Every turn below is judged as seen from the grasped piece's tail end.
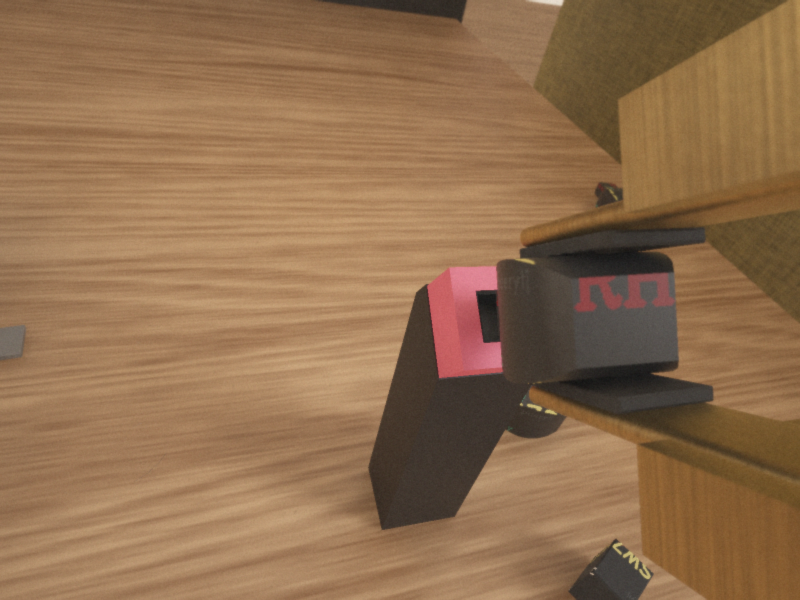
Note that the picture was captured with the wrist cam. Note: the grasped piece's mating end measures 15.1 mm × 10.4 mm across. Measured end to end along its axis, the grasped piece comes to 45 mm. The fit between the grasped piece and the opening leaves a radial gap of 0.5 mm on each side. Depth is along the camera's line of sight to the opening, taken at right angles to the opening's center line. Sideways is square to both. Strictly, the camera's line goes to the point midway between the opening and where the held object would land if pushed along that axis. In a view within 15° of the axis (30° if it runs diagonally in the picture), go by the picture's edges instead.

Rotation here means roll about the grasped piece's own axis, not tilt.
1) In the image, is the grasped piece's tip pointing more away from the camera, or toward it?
away
